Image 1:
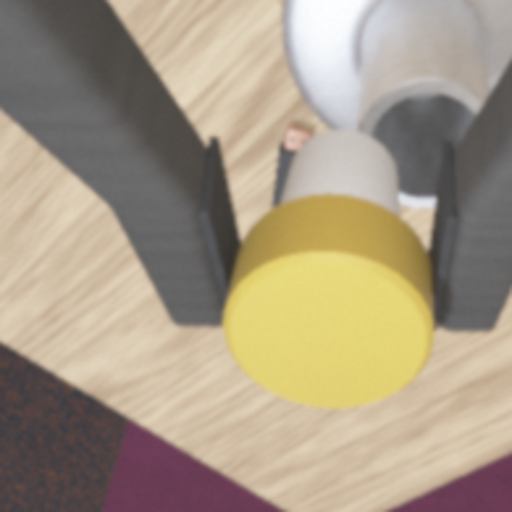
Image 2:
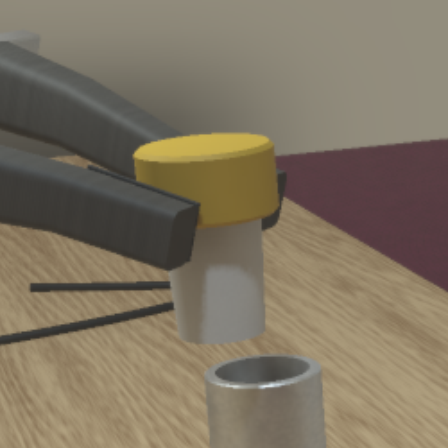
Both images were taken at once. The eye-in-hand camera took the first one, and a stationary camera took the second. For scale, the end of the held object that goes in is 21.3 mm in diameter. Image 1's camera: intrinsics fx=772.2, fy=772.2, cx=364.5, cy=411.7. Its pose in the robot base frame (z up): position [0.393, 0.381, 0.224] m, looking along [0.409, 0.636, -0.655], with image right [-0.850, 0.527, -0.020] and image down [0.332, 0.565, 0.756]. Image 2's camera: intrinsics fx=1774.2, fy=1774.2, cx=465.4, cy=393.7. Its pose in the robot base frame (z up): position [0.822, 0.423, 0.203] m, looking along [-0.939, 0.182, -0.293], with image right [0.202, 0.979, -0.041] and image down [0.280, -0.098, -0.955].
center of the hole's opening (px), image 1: (427, 148)
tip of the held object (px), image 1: (343, 180)
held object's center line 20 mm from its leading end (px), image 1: (337, 248)
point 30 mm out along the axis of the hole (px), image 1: (433, 246)
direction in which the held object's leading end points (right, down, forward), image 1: [0.03, -0.75, 0.66]
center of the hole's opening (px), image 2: (262, 369)
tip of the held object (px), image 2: (222, 332)
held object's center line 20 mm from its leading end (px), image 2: (213, 243)
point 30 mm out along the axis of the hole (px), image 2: (252, 241)
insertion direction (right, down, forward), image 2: [0.04, 0.96, 0.29]
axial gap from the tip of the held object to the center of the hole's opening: 12.9 mm
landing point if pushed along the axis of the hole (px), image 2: (227, 388)
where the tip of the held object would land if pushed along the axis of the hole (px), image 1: (346, 141)

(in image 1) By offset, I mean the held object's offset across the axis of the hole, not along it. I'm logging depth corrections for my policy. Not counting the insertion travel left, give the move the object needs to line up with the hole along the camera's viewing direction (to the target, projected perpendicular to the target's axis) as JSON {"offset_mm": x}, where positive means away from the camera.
{"offset_mm": 1.5}

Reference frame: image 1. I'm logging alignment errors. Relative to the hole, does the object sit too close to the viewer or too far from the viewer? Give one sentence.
It sits too close to the viewer.

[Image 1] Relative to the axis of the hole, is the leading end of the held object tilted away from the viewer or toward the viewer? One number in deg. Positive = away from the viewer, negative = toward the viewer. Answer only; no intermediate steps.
1

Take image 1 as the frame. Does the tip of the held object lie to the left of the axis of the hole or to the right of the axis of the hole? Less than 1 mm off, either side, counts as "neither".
left

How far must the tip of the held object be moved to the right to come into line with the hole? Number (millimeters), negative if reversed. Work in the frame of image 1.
15.2

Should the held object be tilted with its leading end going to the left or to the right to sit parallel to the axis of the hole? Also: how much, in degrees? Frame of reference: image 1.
1 deg left
